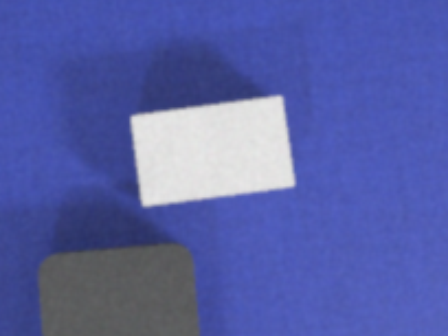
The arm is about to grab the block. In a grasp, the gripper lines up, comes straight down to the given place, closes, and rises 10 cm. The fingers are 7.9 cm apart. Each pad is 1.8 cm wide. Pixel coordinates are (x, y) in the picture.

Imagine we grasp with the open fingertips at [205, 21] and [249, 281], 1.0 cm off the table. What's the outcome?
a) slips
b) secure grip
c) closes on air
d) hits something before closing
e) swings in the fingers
b
